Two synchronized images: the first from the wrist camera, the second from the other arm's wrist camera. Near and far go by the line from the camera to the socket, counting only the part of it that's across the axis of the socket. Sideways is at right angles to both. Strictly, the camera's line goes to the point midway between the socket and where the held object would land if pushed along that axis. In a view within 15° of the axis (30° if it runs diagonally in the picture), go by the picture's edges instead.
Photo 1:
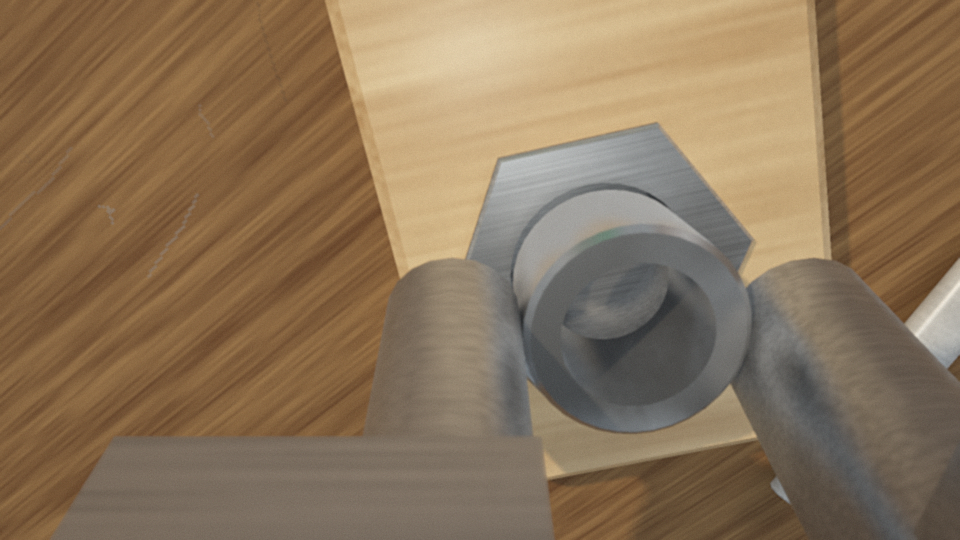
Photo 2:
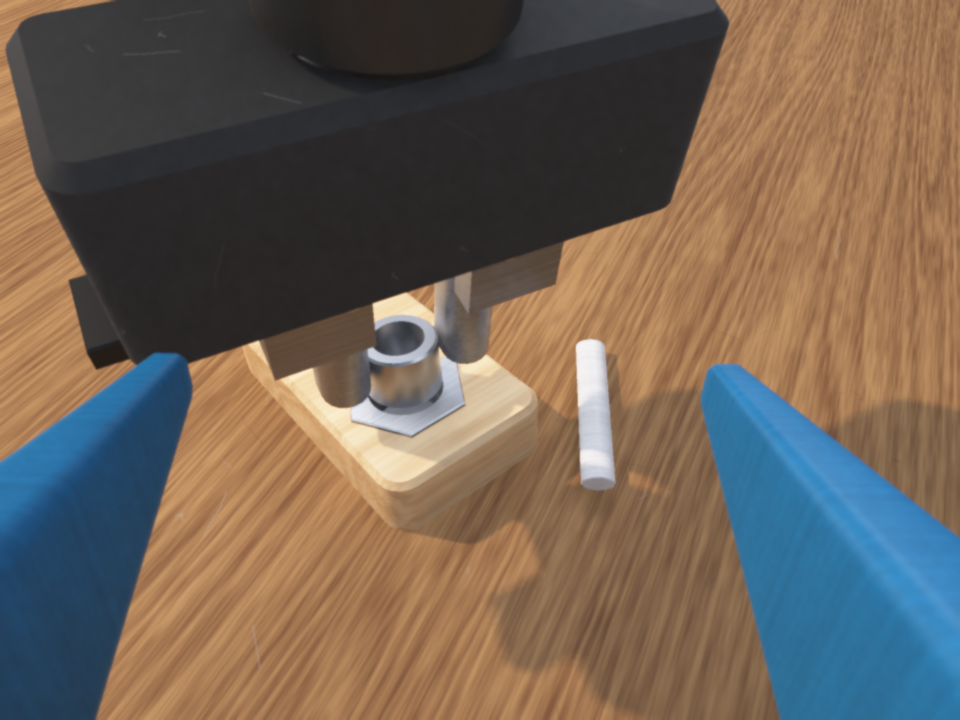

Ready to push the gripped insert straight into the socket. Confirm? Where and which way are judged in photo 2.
Yes. It's lined up and straight, so push it straight in.
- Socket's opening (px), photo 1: x=601, y=272
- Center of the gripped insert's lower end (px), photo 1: x=605, y=281
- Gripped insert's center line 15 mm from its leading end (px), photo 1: x=637, y=336
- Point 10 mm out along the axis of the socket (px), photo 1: x=619, y=304
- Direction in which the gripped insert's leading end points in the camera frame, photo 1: [0.00, -0.30, 0.95]
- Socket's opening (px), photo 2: x=405, y=387
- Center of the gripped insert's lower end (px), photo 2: x=404, y=380
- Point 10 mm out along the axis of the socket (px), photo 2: x=401, y=360
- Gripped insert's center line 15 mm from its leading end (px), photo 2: x=398, y=338
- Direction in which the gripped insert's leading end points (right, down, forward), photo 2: [0.05, 0.74, 0.67]
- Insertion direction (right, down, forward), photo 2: [0.05, 0.75, 0.66]
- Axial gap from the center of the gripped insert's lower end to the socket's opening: 2.7 mm
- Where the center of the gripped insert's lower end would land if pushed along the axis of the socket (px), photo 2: x=405, y=388
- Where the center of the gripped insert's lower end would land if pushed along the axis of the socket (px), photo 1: x=601, y=273
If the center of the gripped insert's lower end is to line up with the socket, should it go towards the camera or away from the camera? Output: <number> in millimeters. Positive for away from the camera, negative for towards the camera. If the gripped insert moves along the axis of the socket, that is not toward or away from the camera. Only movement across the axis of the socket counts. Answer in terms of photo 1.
-0.1
